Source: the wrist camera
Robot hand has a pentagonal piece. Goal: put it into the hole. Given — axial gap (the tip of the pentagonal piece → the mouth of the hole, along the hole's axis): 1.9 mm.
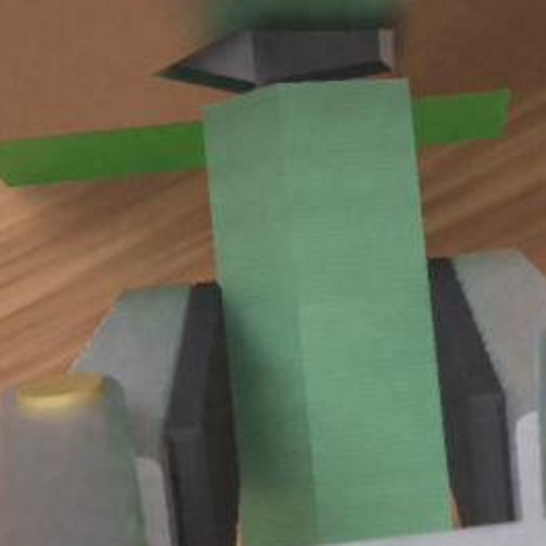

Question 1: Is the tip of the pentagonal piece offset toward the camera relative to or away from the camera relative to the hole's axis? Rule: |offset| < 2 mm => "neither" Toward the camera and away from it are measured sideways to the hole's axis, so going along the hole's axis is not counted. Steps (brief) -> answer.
Tip at [314, 95], hole at [285, 62]
Gap along the axis ≈ 1.9 mm
Pushed straight in, it lands at [312, 70]
Its miss has a component of 10.2 px away from the camera
Scale that way ≈ 3.62 px/mm
Offset = 10.2 / 3.62 = 2.8 mm
=> away
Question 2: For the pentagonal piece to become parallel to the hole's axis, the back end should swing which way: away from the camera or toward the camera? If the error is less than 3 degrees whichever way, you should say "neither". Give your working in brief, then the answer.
If it were straight, the pentagonal piece would be seen about 76° from end-on
It's seen about 82° from end-on
Its back end leans 82 - 76 = 6° away from the camera, so its tip points toward the camera
=> toward
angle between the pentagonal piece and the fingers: 75 degrees
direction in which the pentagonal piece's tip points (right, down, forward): [-0.10, -0.99, 0.08]
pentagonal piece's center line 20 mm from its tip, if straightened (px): [342, 372]
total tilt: 6 degrees
